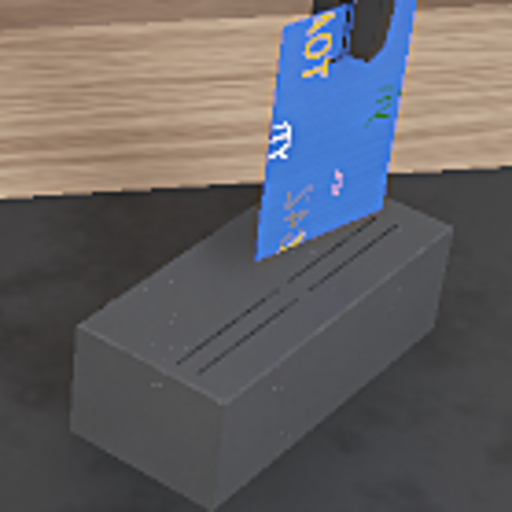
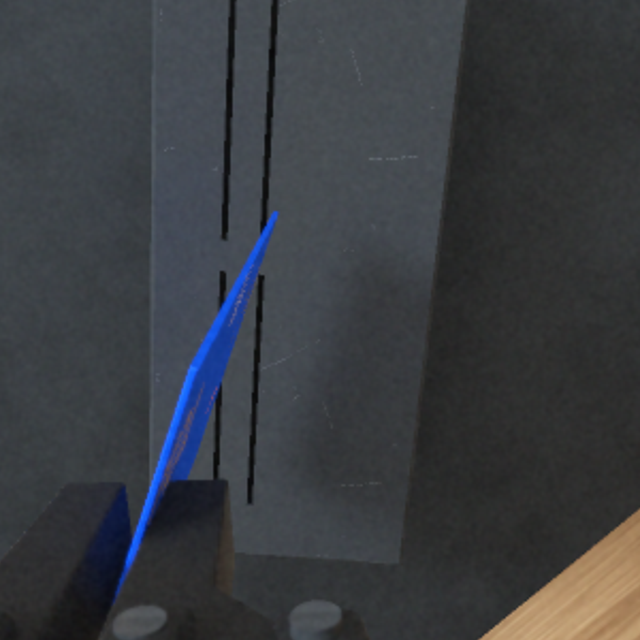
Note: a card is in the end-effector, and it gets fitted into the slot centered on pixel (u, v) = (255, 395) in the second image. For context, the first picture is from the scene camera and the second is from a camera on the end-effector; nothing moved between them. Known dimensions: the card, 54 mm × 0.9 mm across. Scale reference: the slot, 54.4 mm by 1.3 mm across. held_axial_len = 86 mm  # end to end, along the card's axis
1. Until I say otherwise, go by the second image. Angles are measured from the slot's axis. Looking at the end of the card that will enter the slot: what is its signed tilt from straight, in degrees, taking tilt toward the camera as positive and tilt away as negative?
-2°
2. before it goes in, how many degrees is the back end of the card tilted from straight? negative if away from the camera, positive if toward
+2°
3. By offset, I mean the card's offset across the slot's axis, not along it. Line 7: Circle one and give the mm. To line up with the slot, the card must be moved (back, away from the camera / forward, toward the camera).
Back, away from the camera, 16.8 mm
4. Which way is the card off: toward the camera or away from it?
Toward the camera, 16.8 mm.
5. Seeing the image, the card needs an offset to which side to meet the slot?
The right
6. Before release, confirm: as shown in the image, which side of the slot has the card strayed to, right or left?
Left
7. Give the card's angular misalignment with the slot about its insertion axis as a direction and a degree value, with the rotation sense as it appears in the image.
clockwise 15 deg
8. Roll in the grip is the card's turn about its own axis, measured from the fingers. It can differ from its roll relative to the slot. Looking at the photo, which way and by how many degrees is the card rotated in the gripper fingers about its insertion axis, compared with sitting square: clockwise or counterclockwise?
clockwise, 22°
